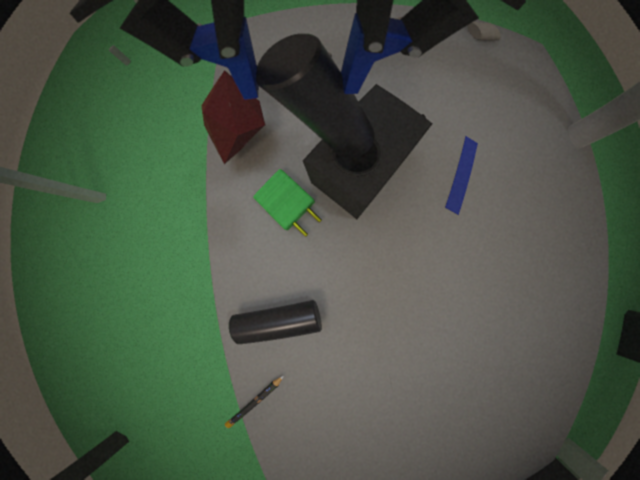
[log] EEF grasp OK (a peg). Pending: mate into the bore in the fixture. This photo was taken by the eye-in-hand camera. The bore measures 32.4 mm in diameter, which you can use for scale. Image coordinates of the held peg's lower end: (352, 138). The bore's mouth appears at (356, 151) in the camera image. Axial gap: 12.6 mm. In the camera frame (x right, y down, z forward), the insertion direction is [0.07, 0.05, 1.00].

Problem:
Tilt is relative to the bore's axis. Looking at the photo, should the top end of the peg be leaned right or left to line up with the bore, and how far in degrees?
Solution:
Right, 21°
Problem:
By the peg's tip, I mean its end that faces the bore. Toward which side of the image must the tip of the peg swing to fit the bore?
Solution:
Left
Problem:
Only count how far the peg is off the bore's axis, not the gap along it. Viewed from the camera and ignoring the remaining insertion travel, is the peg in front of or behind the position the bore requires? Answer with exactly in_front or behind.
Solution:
behind
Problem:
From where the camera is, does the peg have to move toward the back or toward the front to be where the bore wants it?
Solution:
front
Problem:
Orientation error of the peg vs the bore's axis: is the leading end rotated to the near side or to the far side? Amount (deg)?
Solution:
far side, 5°
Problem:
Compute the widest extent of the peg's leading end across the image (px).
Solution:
40 px
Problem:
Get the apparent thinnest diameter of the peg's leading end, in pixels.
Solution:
35 px
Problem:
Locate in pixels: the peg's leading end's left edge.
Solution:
(334, 137)
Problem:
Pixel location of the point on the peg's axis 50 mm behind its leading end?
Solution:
(323, 100)
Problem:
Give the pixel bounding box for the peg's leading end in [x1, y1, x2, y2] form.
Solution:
[333, 120, 372, 156]
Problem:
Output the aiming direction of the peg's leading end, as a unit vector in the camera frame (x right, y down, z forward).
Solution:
[0.43, 0.04, 0.90]
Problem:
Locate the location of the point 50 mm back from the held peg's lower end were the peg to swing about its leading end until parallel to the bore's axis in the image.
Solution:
(358, 96)
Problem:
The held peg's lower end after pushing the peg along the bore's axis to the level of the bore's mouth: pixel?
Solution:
(351, 145)
